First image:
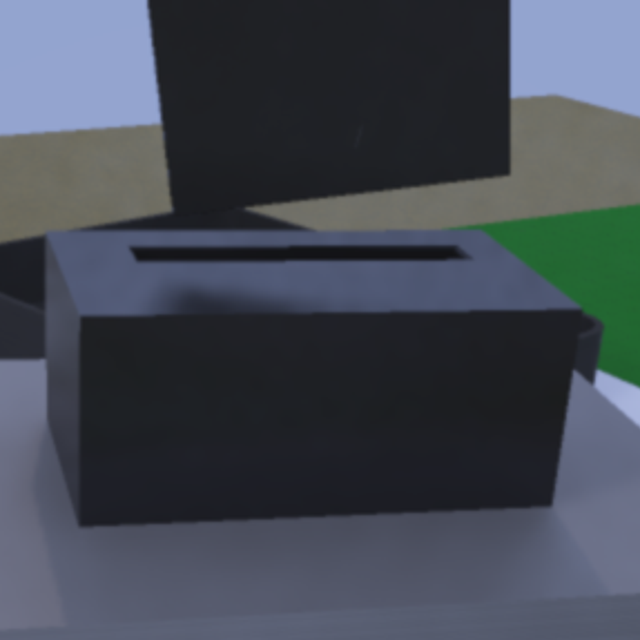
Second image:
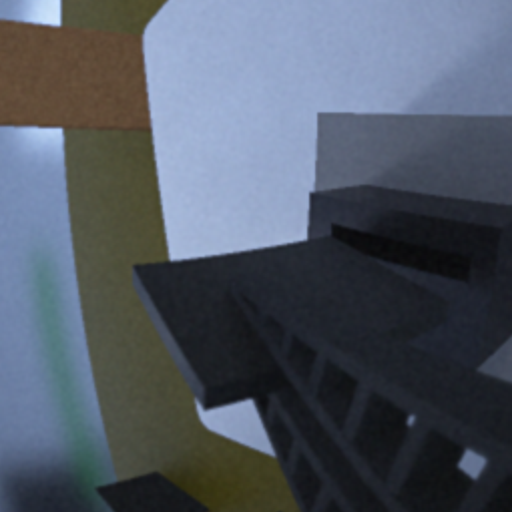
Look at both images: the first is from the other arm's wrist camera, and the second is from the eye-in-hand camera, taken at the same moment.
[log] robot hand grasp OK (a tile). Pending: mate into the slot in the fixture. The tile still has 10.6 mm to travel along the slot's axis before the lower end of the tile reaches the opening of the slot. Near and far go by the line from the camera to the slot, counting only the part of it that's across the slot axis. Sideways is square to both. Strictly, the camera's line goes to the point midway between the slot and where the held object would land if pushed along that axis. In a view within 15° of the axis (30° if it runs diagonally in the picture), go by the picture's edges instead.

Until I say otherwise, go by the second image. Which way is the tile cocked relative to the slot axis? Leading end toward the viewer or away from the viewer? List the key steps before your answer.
Leading end at (381, 274)
50 mm back along its center line: (218, 316)
If it were straight, that would be at (236, 322)
The difference has a component of 18.2 px away from the viewer
At about 2.32 px/mm, that's 18.2 / 2.32 = 7.8 mm
Its rear end leans asin(7.8 / 50) = 9° that way, so its leading end points toward the viewer
So: toward

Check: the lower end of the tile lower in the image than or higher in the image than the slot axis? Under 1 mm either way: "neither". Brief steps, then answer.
Leading end at (381, 274), slot at (393, 252)
Gap along the axis ≈ 10.6 mm
Pushed straight in, it lands at (402, 266)
Its miss has a component of 16.4 px toward the bottom of the picture
Scale that way ≈ 3.2 px/mm
Offset = 16.4 / 3.2 = 5.1 mm
So: lower

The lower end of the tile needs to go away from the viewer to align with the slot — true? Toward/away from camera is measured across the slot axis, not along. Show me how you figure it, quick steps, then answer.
The second image: leading end at (381, 274), slot at (393, 252)
The first image: leading end at (340, 190), slot at (303, 253)
Let g be the gap along the axis, d the offset away from the second image's camera, and s the offset downward in the second image
s ≈ 5.1 mm
In the second image it looks 5.1 mm out along the axis: 0.61 g + 0.79 d - 0.02 s = 5.1
In the first image it looks 9.6 mm out along the axis: 0.96 g - 0.19 d - 0.18 s = 9.6
Solving: g = 10.6 mm, d = -1.6 mm
So: yes

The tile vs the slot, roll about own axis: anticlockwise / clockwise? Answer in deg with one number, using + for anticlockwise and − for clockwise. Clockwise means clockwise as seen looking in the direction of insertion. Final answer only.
-7
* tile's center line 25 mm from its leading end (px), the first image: (329, 16)
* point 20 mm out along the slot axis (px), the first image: (312, 120)
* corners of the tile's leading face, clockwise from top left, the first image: (171, 204), (501, 164), (511, 176), (173, 217)
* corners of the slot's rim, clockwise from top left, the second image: (332, 224), (470, 257), (466, 283), (331, 245)
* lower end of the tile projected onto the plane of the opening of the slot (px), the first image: (334, 259)
